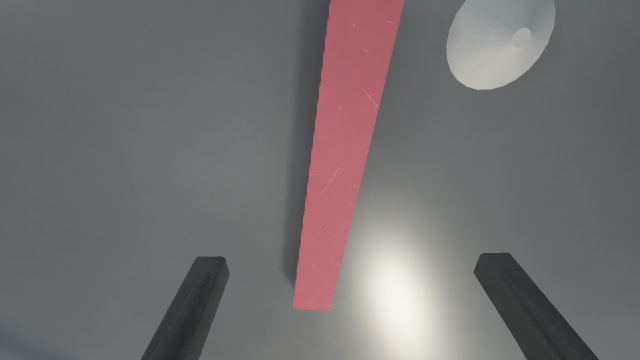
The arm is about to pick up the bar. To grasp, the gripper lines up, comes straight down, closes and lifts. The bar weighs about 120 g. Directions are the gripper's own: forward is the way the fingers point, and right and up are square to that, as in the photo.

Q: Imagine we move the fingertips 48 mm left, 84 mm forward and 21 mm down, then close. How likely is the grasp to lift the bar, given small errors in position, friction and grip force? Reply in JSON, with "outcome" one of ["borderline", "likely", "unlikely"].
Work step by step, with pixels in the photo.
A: Open fingertips: (201, 193) and (333, 191)
Their height above the table: 4 mm
Way in: a finger hits the bar at (335, 207).
Answer: {"outcome": "unlikely"}

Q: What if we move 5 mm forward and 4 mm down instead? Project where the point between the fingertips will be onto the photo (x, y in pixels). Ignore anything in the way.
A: (349, 261)

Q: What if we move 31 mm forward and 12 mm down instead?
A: (343, 232)

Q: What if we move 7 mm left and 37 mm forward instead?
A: (330, 206)

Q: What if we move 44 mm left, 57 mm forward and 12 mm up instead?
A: (258, 167)

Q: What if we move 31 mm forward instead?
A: (344, 213)

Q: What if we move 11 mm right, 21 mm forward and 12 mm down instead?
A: (369, 247)

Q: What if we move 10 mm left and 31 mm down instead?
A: (325, 315)
